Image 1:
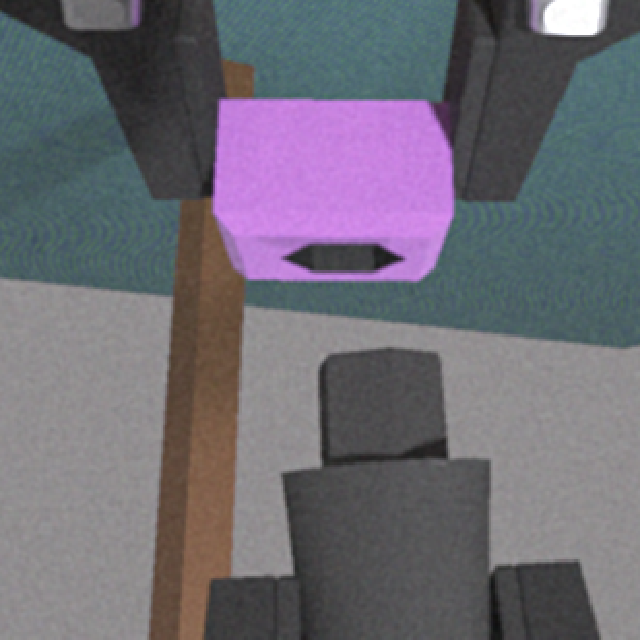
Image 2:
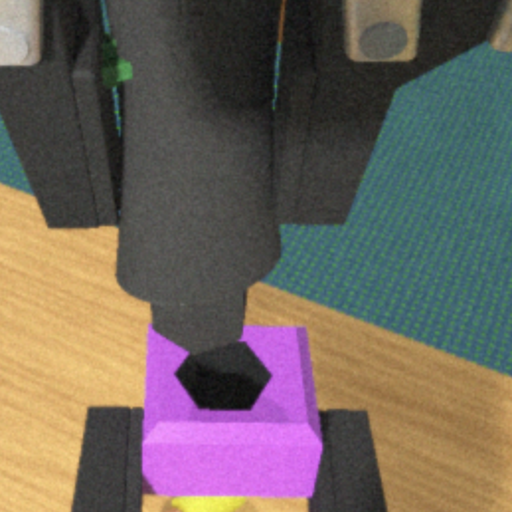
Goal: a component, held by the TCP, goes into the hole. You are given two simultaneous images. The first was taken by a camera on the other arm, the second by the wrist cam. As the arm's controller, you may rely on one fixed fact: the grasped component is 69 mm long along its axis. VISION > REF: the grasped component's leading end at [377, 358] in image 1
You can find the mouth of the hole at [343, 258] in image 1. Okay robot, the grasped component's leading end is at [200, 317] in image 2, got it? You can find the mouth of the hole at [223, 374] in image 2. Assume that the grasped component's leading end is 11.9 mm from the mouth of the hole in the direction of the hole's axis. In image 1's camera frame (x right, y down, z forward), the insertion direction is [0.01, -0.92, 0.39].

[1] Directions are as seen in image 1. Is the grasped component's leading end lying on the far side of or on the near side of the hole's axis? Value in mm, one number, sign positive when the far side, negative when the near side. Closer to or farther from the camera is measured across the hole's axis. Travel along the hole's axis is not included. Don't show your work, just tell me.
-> +1.2
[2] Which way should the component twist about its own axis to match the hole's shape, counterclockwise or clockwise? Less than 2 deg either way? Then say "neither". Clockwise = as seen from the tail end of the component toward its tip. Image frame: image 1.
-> clockwise
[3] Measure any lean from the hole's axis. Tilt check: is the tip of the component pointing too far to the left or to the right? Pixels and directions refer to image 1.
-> left
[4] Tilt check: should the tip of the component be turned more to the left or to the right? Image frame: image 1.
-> right
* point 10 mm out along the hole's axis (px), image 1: [343, 341]
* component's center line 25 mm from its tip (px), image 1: [391, 593]
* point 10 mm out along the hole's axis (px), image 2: [227, 331]
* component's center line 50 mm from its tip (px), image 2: [196, 19]
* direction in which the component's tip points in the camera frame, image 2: [0.00, 0.78, 0.63]
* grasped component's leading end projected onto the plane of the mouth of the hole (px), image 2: [197, 368]
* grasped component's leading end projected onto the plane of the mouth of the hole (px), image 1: [376, 261]
